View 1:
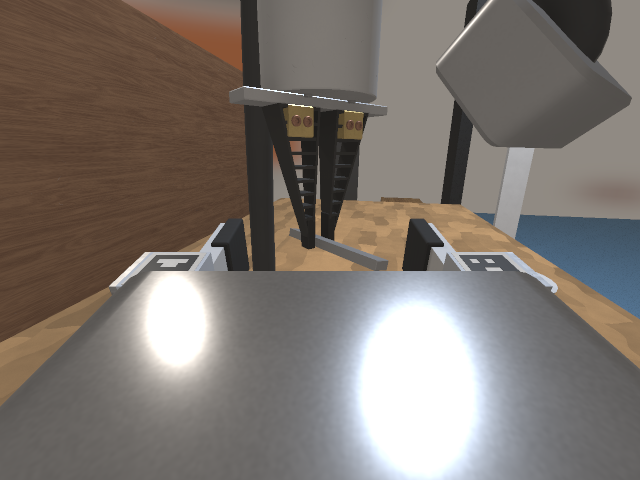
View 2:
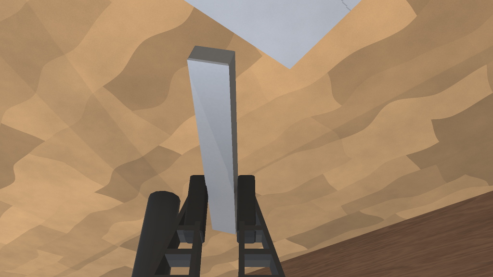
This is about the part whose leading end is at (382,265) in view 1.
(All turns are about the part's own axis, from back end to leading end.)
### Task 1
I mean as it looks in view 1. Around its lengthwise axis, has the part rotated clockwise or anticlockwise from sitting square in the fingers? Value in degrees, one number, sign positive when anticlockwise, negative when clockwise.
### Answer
-13
